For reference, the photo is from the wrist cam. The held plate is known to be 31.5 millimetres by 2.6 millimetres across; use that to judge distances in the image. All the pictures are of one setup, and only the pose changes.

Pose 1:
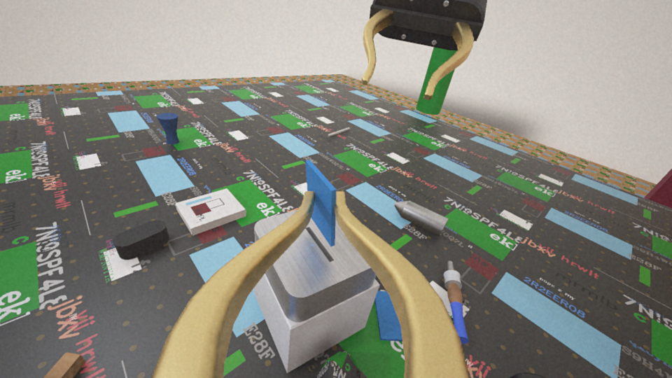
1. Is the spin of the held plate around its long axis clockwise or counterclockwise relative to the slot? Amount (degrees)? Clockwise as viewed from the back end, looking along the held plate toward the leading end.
Clockwise, 3°
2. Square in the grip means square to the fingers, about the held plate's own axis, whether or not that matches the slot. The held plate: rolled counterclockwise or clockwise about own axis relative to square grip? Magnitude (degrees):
Counterclockwise, 28°
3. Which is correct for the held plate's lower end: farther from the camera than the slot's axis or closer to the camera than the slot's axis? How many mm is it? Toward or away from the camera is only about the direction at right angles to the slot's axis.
Farther, 3.1 mm

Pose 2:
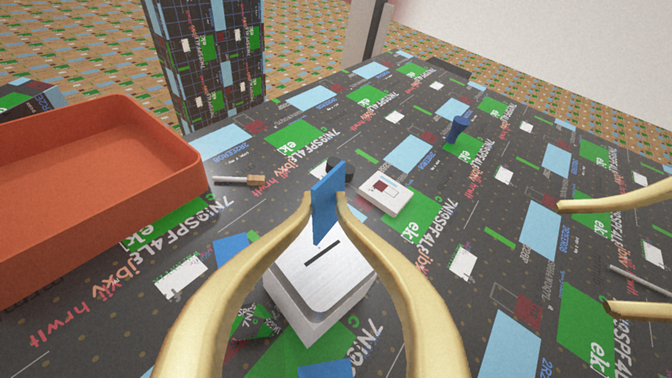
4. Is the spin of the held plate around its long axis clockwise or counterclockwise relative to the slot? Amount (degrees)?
Counterclockwise, 17°
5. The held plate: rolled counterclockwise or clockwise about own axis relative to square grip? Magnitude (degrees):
Clockwise, 31°
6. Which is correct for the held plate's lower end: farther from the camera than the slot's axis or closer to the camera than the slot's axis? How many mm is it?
Closer, 0.1 mm

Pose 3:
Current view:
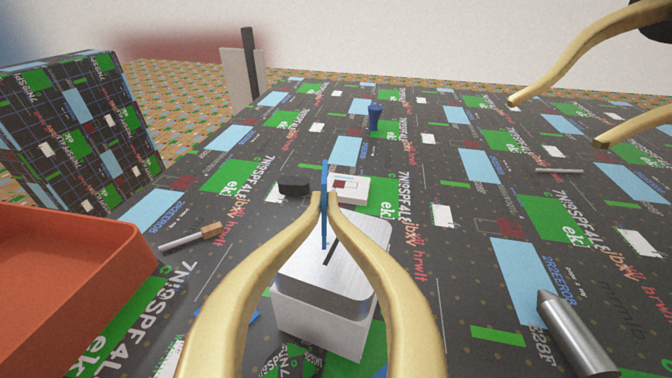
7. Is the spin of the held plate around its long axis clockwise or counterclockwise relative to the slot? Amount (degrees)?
Counterclockwise, 22°
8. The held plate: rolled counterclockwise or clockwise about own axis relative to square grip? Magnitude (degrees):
0°
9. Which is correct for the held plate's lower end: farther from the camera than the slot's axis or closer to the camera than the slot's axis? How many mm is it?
Closer, 0.3 mm

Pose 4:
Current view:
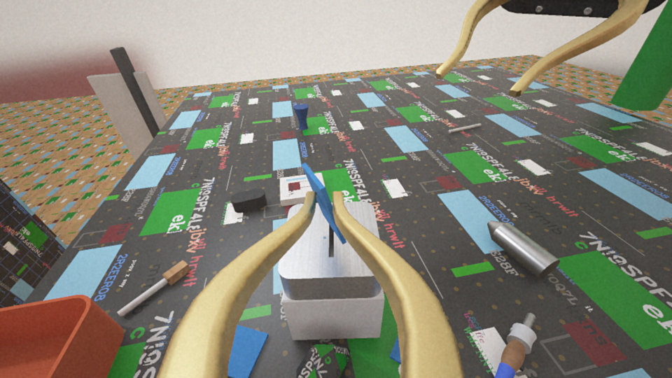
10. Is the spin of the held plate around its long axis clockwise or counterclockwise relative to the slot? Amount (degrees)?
Counterclockwise, 24°
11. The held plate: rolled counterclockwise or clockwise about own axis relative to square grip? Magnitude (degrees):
Counterclockwise, 24°
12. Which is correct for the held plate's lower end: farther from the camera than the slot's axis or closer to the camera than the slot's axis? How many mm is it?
Closer, 3.9 mm

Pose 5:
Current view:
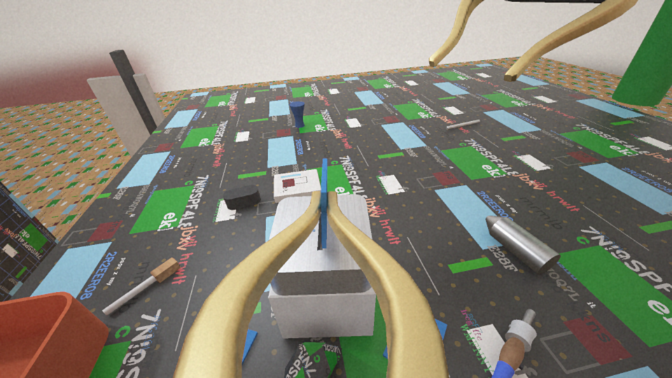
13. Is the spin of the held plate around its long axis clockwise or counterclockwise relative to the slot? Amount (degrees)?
0°
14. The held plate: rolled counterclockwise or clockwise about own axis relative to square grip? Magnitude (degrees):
0°
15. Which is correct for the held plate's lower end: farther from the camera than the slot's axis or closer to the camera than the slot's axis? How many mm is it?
Closer, 1.9 mm

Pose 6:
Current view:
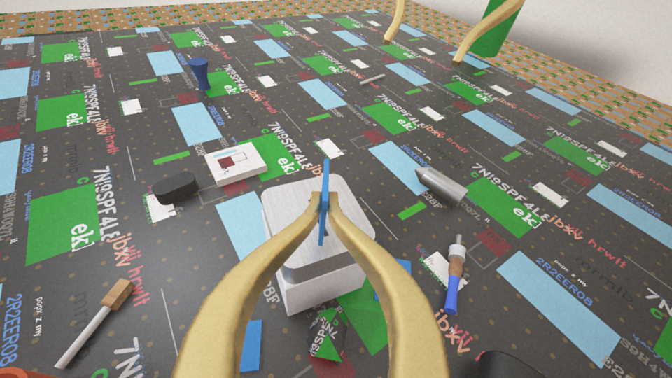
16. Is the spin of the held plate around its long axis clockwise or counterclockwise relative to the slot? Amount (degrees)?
Clockwise, 23°
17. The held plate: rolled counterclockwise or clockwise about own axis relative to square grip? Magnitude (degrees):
0°
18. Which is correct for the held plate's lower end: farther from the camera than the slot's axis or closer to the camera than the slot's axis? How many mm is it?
Closer, 9.8 mm

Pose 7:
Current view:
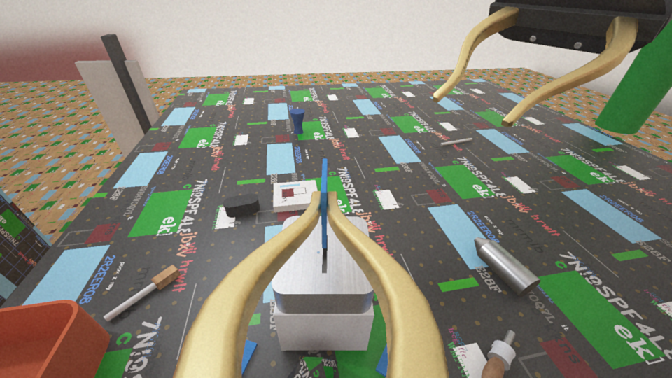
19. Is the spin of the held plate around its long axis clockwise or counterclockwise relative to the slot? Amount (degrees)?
0°
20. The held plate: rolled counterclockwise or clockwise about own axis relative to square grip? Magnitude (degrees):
0°
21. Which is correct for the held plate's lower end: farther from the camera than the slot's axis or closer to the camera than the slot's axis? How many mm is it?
0.0 mm

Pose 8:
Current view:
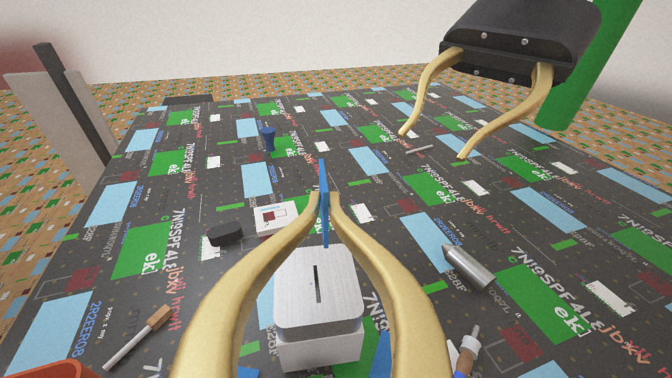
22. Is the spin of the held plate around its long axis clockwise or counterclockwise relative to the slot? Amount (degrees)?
Clockwise, 2°
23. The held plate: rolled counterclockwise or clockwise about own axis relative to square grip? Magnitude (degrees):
Counterclockwise, 6°
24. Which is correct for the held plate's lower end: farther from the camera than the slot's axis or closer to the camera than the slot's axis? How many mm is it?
Closer, 0.4 mm
